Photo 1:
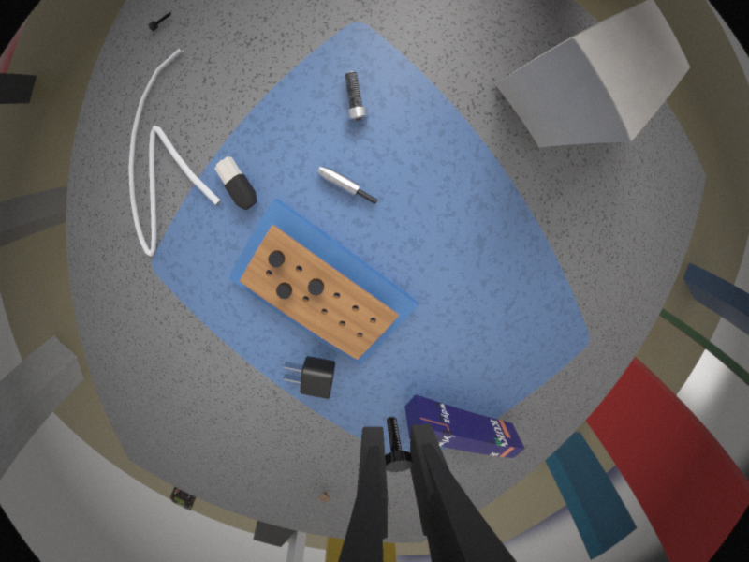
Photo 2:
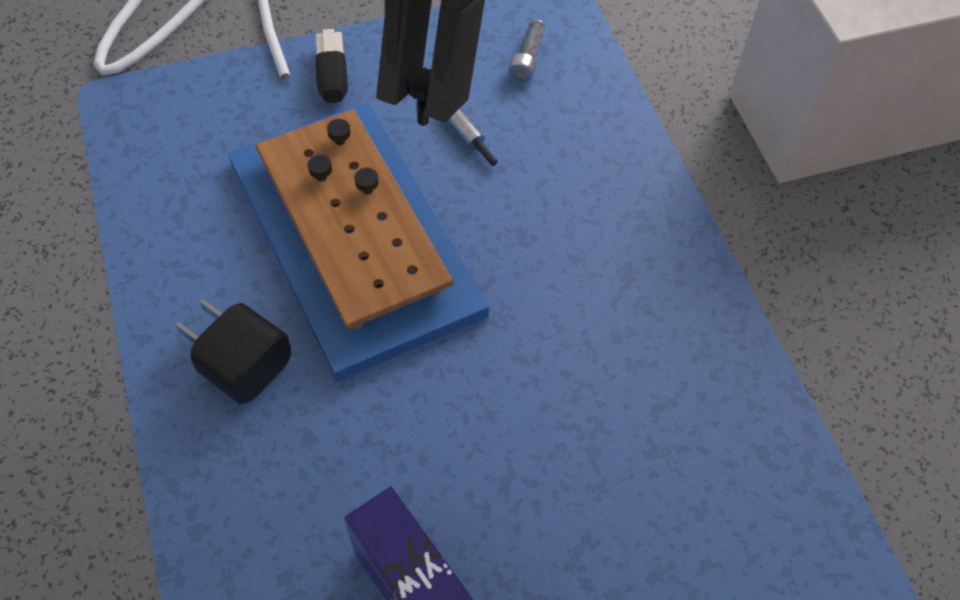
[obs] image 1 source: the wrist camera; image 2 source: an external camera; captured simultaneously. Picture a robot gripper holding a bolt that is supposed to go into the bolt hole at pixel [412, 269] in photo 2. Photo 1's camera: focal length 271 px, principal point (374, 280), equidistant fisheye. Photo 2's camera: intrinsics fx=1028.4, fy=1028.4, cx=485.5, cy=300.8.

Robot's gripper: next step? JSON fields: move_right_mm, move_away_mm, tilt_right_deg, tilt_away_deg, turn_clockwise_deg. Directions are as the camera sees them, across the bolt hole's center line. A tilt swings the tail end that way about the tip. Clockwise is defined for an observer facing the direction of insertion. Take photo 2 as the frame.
{"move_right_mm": -6.8, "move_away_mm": -1.1, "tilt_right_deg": -1, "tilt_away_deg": 5, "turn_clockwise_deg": 0}

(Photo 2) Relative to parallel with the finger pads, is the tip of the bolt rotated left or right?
left

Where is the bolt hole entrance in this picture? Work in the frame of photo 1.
(373, 320)

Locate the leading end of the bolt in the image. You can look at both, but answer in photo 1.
(391, 419)

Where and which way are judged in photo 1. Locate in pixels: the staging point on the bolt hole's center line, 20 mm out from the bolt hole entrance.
(373, 337)

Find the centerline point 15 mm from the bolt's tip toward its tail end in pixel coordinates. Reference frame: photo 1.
(396, 452)

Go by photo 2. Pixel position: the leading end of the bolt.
(423, 121)

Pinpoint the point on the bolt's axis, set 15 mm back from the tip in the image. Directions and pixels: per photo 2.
(422, 91)

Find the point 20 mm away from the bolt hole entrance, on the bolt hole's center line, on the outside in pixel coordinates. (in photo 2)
(410, 240)

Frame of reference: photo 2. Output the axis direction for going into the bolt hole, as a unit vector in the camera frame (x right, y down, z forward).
[-0.02, 0.52, 0.86]

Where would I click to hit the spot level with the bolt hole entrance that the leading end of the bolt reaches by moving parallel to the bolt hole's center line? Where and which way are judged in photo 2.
(429, 266)

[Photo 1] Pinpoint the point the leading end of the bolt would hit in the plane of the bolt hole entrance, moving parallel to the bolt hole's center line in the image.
(381, 314)
